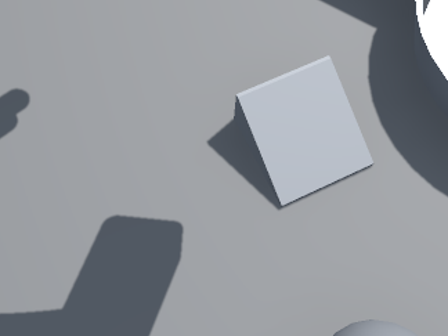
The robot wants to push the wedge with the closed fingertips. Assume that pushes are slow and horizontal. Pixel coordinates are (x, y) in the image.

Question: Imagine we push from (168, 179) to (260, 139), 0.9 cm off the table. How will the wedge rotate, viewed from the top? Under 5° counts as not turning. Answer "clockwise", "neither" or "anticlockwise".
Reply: neither
